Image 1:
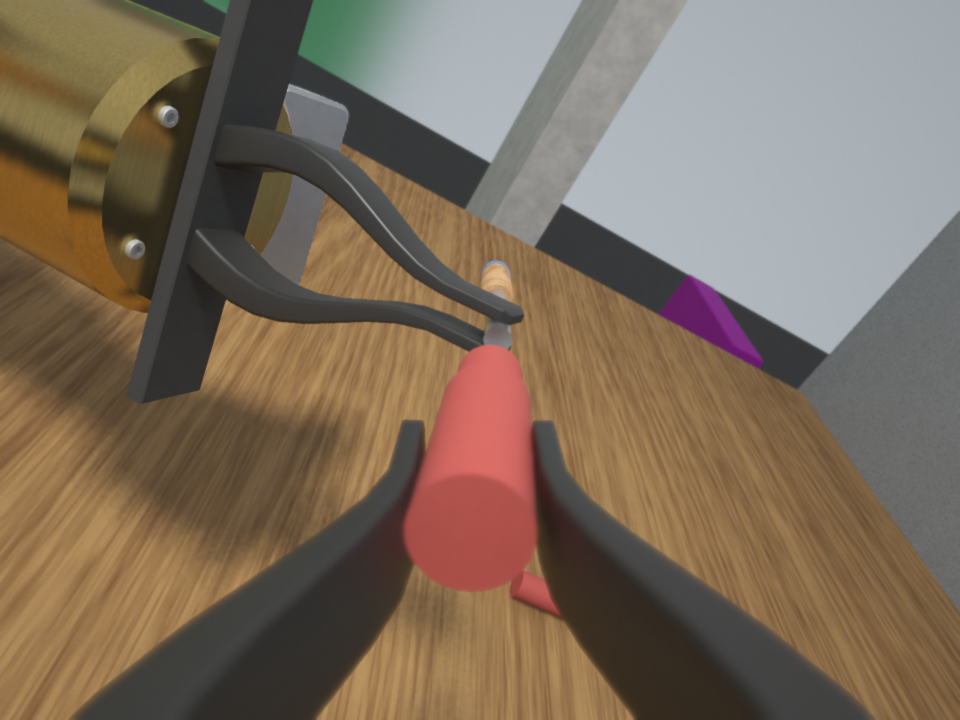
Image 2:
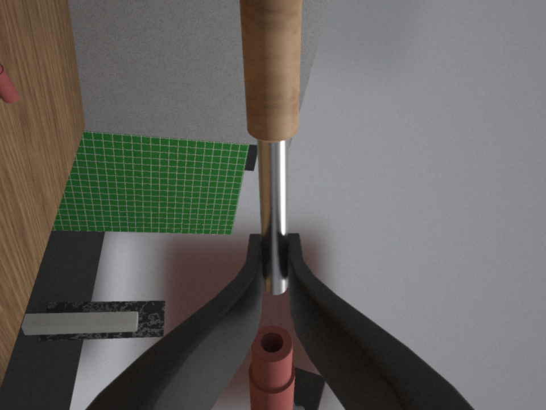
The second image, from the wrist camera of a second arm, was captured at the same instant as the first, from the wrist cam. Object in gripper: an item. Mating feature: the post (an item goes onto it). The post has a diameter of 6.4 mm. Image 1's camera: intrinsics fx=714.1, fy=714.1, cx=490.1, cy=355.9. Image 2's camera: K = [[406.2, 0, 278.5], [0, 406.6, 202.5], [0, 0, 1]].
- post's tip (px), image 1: (497, 340)
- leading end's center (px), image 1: (490, 376)
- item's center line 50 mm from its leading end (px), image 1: (474, 498)
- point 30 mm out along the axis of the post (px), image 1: (498, 381)
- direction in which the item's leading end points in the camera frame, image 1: [0.04, -0.28, 0.96]
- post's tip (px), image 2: (275, 285)
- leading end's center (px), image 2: (272, 342)
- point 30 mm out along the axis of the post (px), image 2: (276, 348)
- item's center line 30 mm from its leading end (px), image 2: (271, 393)
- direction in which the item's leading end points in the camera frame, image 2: [0.01, -0.80, -0.60]
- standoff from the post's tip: 24.7 mm
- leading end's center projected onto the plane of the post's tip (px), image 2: (270, 289)
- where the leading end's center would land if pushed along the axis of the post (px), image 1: (490, 343)

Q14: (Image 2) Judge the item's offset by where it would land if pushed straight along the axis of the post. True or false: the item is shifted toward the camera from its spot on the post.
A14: True

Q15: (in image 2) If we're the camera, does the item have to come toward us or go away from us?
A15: away from us

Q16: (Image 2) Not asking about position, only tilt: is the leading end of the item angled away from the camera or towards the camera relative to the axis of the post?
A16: away

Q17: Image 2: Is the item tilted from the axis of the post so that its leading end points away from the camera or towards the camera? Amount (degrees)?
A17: away, 2°

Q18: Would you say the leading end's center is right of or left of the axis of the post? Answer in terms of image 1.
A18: left

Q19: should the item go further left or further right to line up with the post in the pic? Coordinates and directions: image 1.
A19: further right
